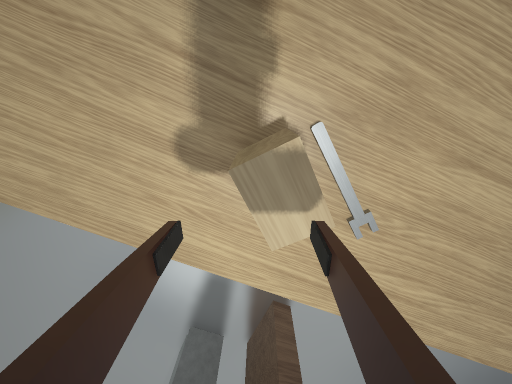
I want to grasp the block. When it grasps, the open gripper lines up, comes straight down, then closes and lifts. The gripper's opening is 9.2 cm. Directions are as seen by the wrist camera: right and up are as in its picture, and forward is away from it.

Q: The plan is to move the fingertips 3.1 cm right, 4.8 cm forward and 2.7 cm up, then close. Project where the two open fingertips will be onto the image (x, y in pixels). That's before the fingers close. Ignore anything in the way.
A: (233, 192) and (330, 191)

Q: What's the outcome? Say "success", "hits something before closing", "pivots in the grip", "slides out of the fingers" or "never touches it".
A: success

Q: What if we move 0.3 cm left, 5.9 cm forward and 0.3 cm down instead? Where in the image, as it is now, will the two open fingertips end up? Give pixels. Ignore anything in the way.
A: (200, 221) and (291, 221)

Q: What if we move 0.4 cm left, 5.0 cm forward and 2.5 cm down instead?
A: (196, 245) and (292, 245)

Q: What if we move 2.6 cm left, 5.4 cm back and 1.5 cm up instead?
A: (84, 219) and (284, 218)

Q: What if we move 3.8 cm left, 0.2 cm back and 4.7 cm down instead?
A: (128, 295) and (257, 295)
